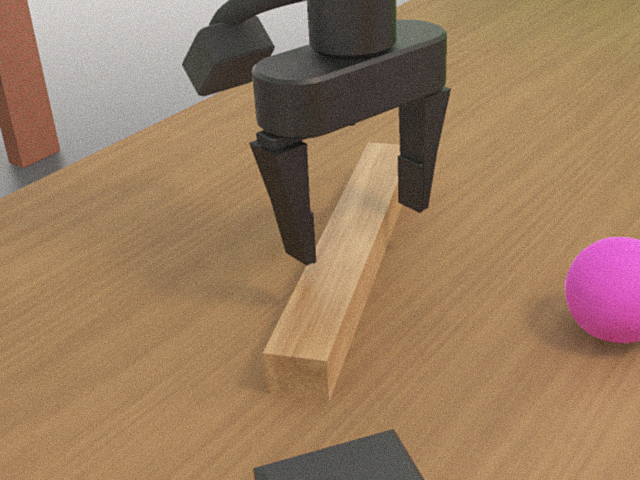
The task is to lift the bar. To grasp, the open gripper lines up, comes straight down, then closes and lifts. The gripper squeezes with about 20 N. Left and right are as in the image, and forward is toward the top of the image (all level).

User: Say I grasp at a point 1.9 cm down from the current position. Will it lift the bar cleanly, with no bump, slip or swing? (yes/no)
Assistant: no
